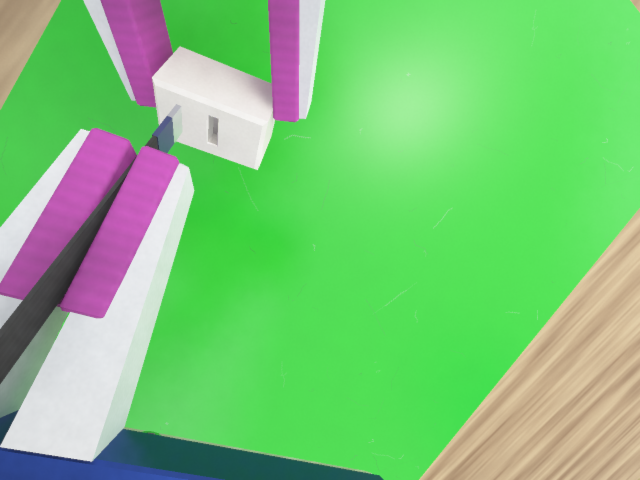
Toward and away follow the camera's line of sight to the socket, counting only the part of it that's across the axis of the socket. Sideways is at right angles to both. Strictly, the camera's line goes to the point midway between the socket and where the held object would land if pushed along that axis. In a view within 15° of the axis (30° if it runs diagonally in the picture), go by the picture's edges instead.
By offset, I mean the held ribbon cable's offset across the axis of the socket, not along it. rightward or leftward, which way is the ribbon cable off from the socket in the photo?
leftward
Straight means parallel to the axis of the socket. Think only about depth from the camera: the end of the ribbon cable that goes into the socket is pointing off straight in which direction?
Toward the camera
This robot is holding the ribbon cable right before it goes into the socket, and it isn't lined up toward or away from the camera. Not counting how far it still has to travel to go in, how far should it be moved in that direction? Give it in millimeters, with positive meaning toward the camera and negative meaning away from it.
-5 mm
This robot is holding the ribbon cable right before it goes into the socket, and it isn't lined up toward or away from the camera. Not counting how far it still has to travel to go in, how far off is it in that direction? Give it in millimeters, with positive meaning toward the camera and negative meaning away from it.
+5 mm
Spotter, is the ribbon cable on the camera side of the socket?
Yes
